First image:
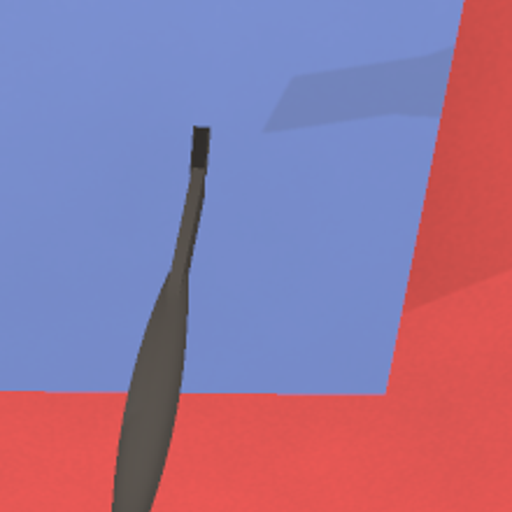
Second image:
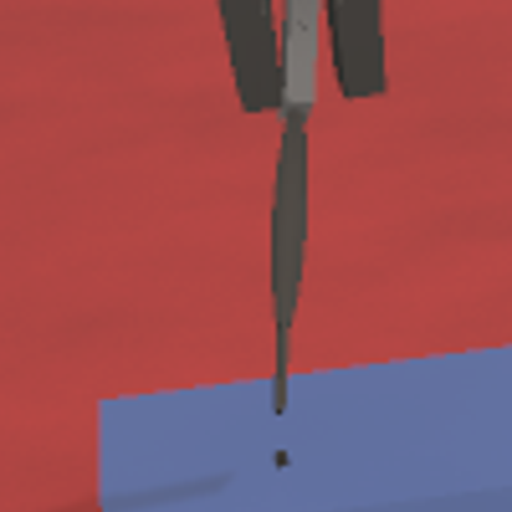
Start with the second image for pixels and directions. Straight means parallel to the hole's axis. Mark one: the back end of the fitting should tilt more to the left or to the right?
left

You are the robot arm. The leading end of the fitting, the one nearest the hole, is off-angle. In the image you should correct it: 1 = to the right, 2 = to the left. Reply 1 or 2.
1

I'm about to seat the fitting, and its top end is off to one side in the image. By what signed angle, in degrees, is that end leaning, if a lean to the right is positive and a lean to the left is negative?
12°

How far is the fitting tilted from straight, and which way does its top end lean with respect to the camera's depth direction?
28 degrees, top end away from the camera

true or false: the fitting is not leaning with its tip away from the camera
true

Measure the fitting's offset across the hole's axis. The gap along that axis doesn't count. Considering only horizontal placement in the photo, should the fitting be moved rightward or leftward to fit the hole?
It should be moved leftward.

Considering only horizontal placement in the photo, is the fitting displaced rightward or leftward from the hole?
It's displaced rightward.

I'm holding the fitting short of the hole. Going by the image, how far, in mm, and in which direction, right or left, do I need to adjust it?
0.7 mm, left
